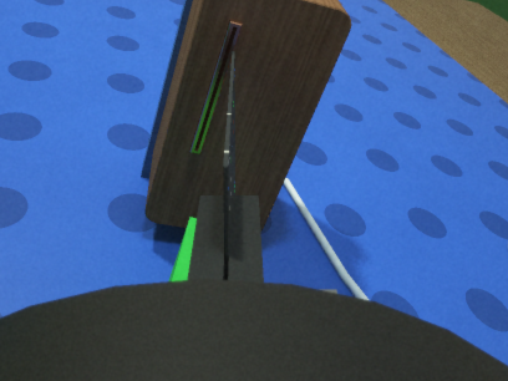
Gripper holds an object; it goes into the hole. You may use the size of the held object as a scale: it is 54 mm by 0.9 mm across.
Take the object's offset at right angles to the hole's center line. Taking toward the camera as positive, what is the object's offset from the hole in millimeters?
-8.8 mm

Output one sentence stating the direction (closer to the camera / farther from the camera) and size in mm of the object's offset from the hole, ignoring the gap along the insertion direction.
The object is 8.8 mm farther from the camera.

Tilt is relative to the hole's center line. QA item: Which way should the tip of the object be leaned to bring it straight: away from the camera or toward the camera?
The tip should be leaned 12° toward the camera.

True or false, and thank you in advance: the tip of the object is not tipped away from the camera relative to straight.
False

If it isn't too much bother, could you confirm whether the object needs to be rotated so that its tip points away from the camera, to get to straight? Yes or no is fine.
No

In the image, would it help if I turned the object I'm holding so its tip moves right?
No

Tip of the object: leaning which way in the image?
Right

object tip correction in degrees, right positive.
-4

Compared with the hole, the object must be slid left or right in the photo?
Left

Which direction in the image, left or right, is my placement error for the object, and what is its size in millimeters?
Right, 6.3 mm

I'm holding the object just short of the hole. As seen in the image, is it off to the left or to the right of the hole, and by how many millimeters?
To the right, 6.3 mm

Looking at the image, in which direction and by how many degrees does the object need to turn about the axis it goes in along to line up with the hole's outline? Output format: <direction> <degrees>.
clockwise 16

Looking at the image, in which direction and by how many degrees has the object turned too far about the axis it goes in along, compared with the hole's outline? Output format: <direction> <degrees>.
counterclockwise 16

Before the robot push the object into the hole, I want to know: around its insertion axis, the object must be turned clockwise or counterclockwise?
Clockwise
